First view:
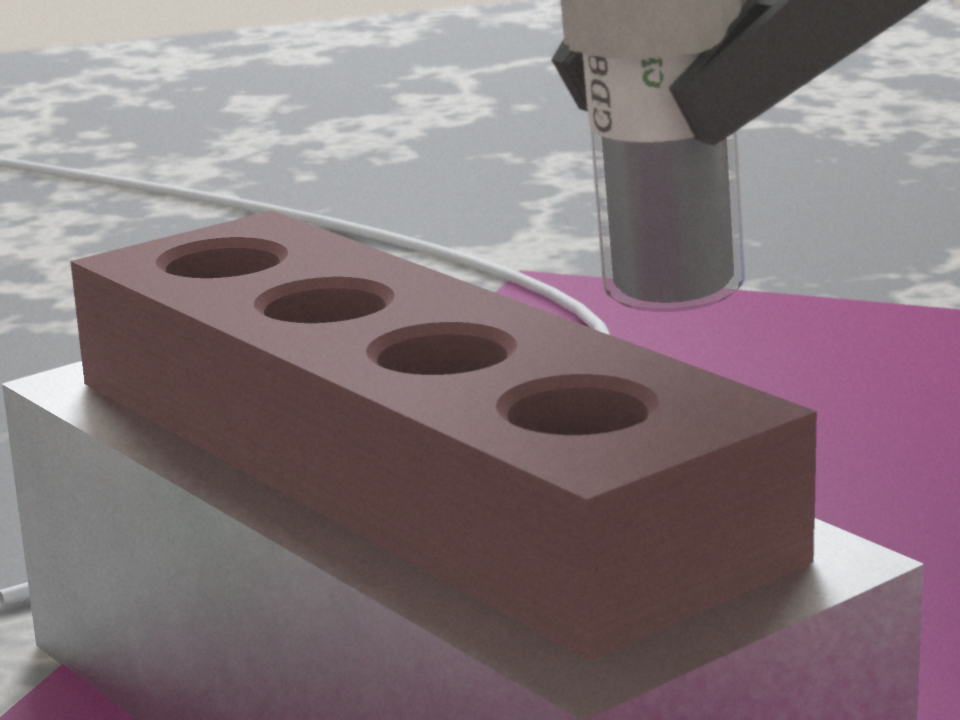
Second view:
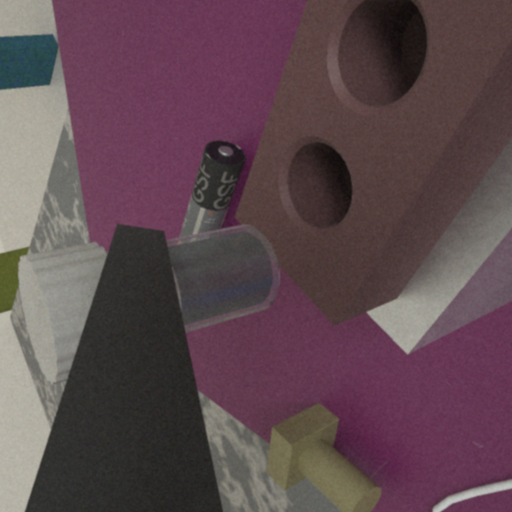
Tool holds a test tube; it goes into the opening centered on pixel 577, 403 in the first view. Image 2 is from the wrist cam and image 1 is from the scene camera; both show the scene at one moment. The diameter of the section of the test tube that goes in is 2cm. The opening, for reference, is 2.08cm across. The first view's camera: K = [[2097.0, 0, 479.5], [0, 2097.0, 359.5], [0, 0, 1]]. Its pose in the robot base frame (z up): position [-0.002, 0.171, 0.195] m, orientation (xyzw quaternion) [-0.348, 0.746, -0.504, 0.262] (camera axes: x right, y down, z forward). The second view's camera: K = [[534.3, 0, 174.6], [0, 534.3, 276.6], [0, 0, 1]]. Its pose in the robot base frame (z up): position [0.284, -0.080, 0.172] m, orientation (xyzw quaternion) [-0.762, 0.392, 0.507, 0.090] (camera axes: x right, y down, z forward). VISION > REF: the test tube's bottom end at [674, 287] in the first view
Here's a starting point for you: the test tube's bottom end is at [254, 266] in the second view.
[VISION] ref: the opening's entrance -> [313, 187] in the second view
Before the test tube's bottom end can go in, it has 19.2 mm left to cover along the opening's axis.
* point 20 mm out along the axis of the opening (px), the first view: [574, 274]
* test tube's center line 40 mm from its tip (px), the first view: [655, 9]
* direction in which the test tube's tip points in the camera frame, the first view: [0.10, 0.91, 0.40]
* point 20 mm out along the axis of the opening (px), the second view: [247, 204]
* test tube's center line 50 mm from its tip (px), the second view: [39, 319]
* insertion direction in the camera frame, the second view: [0.84, -0.26, 0.47]
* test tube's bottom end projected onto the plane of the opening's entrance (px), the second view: [314, 247]
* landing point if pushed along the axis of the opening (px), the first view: [675, 413]
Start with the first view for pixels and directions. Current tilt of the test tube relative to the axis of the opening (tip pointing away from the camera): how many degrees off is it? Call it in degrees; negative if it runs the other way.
3
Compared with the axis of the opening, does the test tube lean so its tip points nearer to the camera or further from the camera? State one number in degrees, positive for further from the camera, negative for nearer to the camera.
3
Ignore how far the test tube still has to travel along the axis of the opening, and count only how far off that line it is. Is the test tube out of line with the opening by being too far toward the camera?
Yes
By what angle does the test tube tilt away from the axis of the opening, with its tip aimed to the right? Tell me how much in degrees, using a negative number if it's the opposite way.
3
